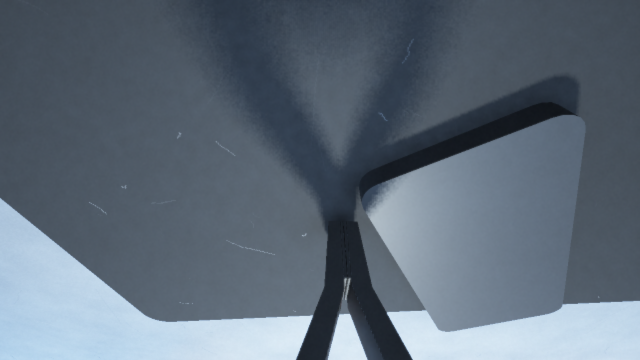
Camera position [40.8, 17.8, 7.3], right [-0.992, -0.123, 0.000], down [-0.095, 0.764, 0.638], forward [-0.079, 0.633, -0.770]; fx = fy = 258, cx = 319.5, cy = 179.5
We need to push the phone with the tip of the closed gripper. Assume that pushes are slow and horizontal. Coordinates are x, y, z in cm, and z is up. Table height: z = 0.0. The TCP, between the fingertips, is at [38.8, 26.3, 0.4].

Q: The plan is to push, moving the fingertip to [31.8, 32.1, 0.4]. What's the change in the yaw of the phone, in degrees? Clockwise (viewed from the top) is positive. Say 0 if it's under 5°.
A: -8
